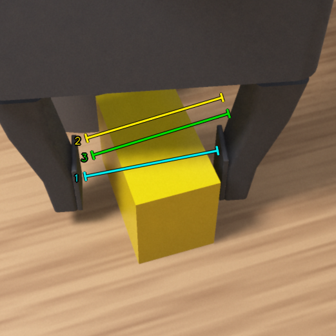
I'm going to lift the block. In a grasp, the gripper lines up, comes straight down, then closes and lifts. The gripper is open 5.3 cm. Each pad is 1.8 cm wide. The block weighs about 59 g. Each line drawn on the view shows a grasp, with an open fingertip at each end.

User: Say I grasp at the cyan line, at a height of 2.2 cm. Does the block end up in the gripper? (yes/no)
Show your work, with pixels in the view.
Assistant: Open fingertips: (85, 176) and (217, 150)
Way in: clear.
The fingers overlap it by 1.7 cm from their tips.
Width at the pads: 3.1 cm
Once gripped, the pads press on it head-on.
Weight: about 59 g
Center of mass: (154, 169), 0.2 cm horizontally from the middle of where it's gripped
The pads can hold that.
Answer: yes
